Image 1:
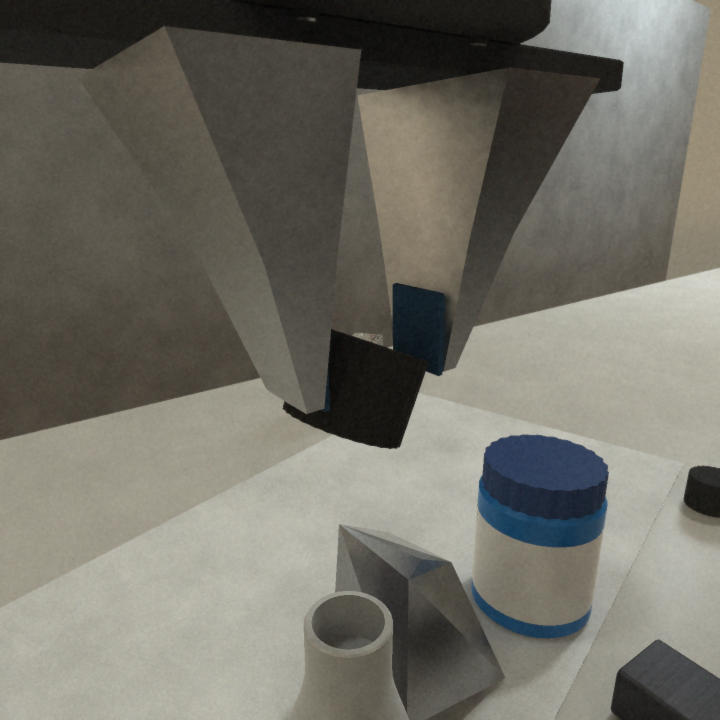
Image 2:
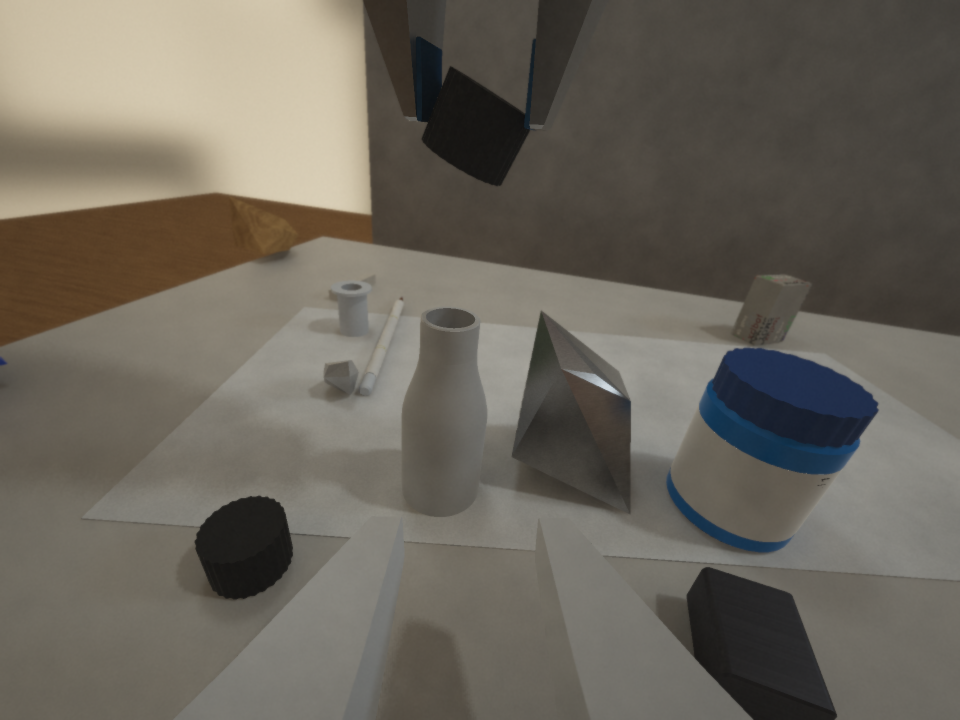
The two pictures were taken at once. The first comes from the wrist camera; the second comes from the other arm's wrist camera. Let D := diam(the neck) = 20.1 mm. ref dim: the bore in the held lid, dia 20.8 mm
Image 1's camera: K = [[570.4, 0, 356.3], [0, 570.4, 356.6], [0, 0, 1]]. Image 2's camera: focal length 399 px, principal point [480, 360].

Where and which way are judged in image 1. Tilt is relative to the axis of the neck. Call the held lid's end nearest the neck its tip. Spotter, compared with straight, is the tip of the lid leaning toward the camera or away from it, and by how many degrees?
Toward the camera, 15°
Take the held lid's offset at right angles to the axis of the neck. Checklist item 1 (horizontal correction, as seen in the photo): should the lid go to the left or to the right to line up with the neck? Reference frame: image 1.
Right
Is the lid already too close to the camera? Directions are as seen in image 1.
No
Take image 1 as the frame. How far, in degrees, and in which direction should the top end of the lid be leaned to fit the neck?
19° to the left
